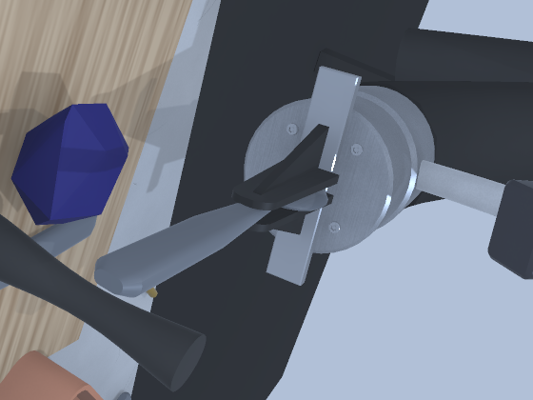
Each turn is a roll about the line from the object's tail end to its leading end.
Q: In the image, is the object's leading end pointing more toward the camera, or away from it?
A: toward
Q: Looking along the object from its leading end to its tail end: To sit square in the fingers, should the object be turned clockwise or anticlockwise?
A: anticlockwise
